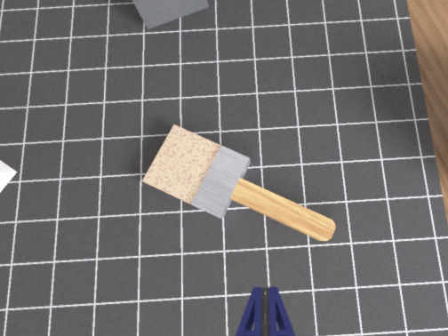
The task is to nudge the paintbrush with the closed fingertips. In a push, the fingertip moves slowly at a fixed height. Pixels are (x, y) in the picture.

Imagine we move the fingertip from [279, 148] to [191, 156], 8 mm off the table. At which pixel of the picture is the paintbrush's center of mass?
[226, 184]

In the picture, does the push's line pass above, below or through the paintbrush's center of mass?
Above it

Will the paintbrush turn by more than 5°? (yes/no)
yes
